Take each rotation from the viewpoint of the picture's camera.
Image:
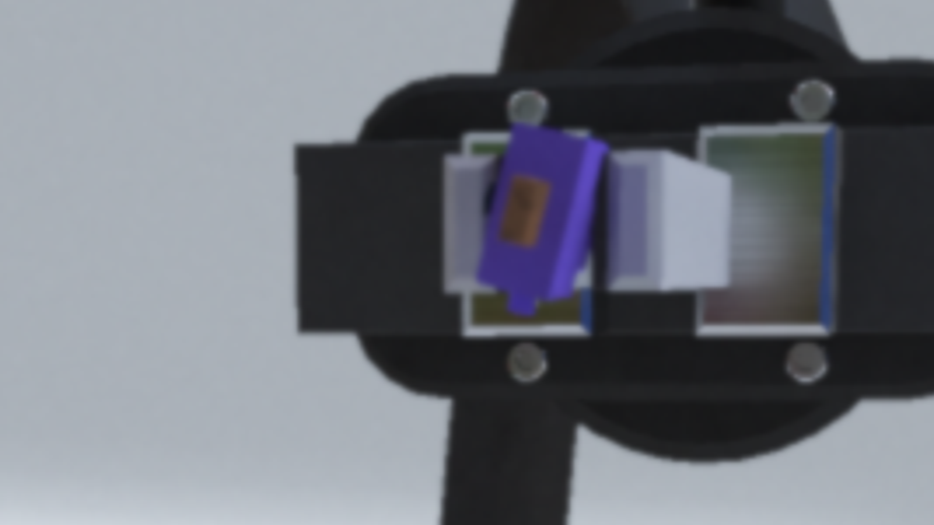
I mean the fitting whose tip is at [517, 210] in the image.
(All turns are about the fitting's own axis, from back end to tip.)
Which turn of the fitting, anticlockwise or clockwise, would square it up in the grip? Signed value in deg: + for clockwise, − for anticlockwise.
-14.2

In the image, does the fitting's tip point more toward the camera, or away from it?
toward
